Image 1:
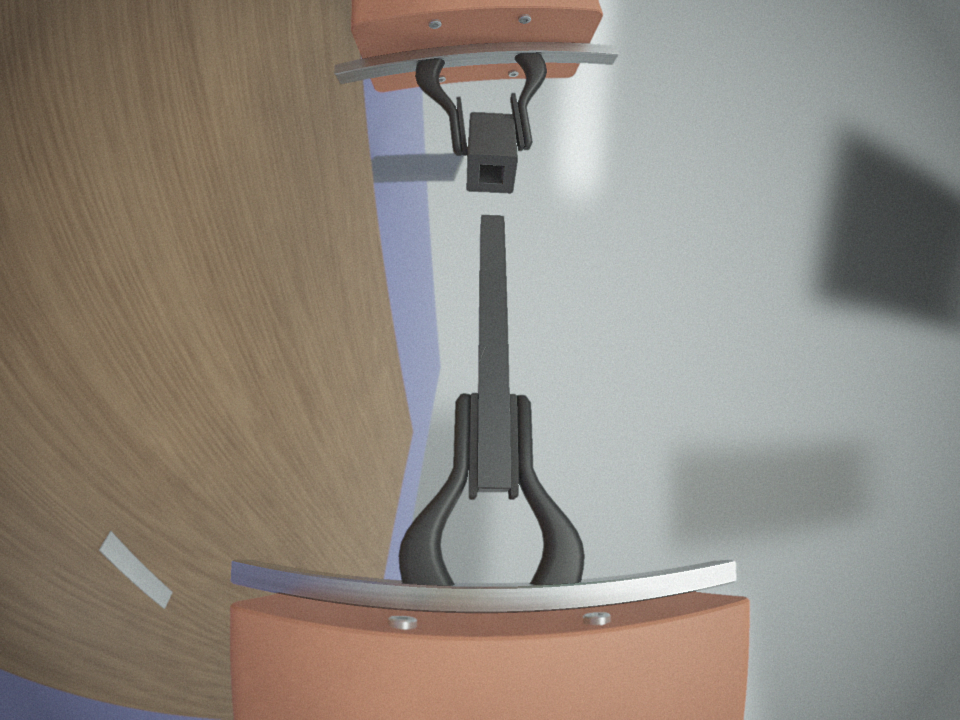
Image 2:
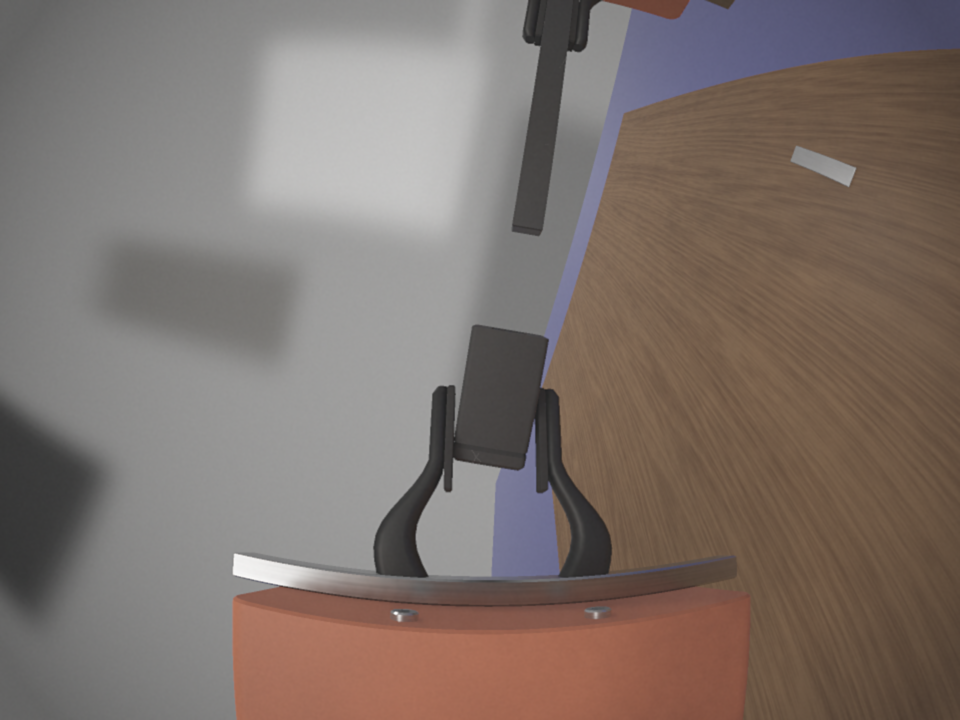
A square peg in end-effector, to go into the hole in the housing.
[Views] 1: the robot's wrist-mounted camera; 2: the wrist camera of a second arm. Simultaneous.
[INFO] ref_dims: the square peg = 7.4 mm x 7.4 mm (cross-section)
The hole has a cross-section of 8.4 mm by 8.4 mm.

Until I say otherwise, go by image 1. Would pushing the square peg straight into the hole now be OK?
Yes. It's lined up and straight, so push it straight in.
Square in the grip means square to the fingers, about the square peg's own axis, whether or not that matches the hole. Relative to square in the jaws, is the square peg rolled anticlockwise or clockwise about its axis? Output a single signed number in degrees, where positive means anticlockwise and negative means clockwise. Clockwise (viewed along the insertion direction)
0
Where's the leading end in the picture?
(491, 222)
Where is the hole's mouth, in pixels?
(491, 174)
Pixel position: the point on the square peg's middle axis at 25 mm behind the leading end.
(492, 284)
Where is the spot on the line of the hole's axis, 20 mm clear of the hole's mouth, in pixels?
(491, 211)
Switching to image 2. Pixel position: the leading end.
(526, 231)
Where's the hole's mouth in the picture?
(509, 331)
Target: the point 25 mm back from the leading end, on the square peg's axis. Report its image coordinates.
(540, 140)
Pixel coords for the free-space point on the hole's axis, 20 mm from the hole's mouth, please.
(523, 250)
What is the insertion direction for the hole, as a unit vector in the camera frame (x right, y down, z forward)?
[-0.16, 0.98, 0.12]
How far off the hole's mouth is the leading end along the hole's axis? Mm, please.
24.9 mm
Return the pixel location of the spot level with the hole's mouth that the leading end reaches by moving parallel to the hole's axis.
(509, 331)
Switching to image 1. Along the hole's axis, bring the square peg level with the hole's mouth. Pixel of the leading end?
(491, 174)
